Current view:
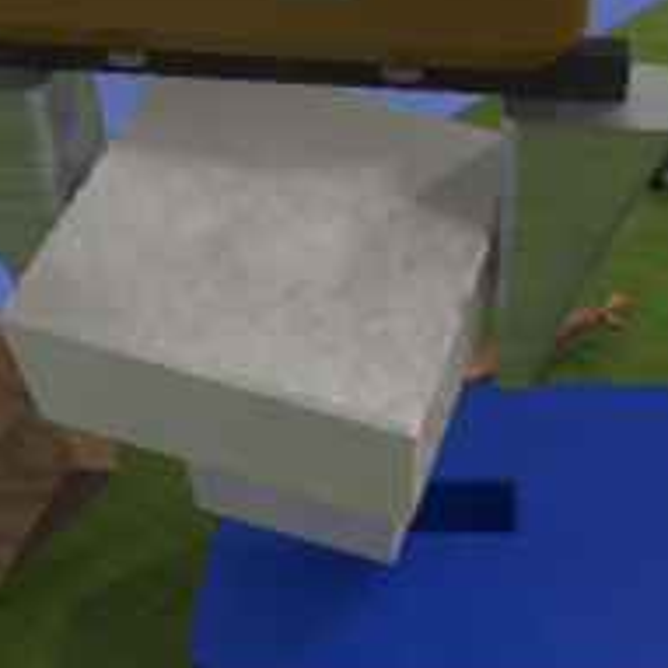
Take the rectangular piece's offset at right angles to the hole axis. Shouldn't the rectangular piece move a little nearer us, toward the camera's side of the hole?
No

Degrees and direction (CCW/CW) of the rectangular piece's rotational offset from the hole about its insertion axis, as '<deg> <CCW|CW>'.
16 CW

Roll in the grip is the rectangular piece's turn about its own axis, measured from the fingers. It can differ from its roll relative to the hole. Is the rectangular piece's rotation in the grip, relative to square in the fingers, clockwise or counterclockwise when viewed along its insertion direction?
Clockwise

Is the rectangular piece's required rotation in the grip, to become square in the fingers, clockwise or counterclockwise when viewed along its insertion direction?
Counterclockwise

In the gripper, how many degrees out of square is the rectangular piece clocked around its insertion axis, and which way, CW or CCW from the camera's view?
12° CW

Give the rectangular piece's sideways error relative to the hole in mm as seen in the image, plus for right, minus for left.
-21.7 mm

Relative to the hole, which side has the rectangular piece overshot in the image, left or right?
Left

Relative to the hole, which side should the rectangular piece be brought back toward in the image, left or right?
Right

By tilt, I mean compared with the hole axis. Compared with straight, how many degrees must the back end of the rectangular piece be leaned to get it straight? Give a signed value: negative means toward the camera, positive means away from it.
+21°
